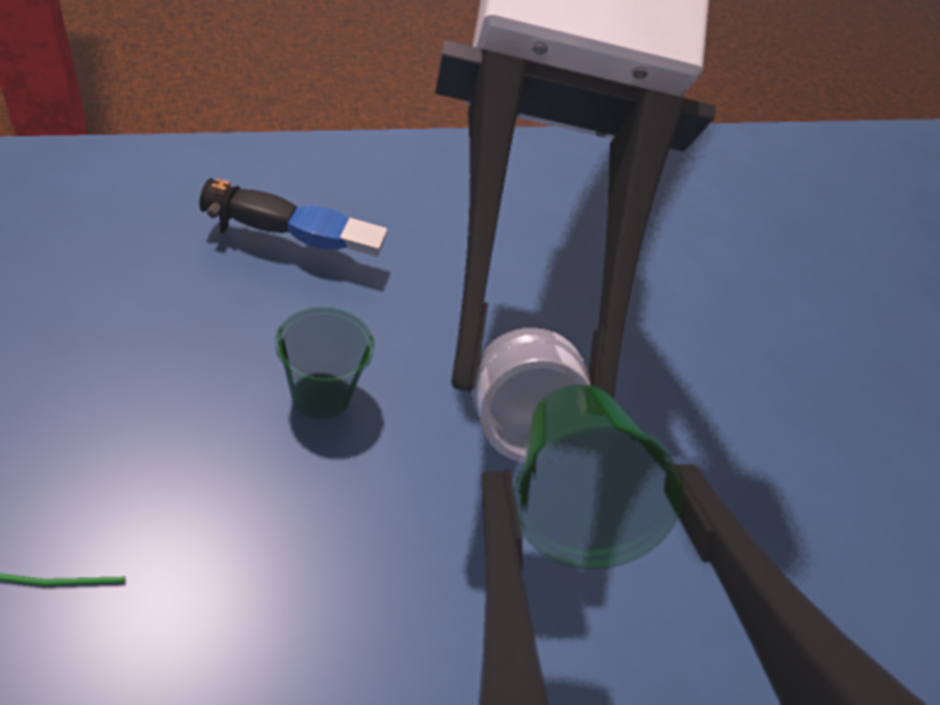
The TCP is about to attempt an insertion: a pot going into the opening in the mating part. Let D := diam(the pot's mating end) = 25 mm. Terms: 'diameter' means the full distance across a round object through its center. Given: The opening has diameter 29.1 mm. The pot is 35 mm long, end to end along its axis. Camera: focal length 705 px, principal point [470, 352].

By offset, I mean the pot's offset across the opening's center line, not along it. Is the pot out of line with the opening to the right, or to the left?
right
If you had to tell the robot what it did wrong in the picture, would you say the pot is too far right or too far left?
I'd say it's too far right.
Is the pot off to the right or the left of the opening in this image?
The right
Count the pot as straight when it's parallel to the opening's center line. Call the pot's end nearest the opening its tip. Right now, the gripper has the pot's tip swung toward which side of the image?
Right
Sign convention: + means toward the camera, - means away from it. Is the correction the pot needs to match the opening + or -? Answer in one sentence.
The correction is -.
